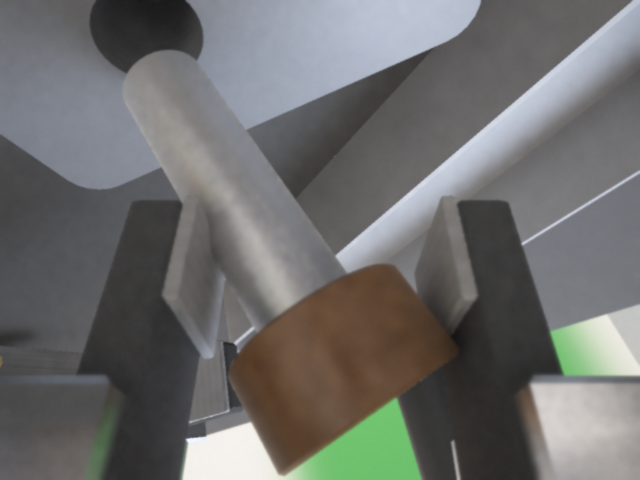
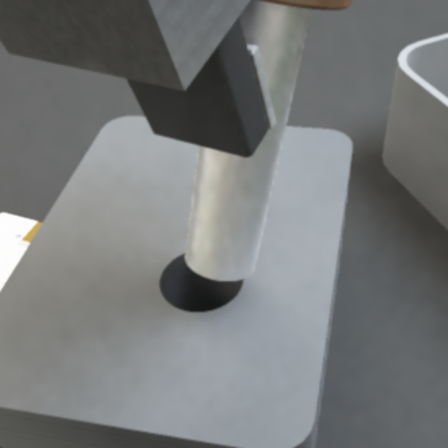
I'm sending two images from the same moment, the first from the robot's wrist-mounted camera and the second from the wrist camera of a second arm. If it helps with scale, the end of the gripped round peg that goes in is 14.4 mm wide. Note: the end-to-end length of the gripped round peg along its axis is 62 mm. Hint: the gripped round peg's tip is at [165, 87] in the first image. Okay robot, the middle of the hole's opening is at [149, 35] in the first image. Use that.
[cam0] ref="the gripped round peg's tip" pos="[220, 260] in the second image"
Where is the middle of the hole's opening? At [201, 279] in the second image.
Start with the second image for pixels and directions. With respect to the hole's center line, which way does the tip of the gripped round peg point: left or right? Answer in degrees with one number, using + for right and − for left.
-15
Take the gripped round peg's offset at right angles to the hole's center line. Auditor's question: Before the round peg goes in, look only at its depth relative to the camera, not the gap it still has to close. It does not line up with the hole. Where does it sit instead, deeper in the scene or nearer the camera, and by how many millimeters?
Nearer the camera, 2.6 mm
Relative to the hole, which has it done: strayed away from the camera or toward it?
toward
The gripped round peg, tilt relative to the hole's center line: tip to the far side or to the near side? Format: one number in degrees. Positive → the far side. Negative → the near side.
-12
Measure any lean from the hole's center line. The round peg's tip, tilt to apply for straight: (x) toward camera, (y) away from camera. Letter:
y
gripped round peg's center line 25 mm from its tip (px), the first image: [231, 190]
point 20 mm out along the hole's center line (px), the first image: [154, 114]
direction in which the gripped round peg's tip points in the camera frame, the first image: [-0.53, -0.76, 0.37]
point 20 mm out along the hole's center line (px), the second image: [189, 208]
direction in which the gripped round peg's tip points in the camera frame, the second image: [-0.17, 0.79, 0.59]
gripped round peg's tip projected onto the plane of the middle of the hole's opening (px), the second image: [223, 285]
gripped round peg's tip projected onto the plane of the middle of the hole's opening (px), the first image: [162, 60]
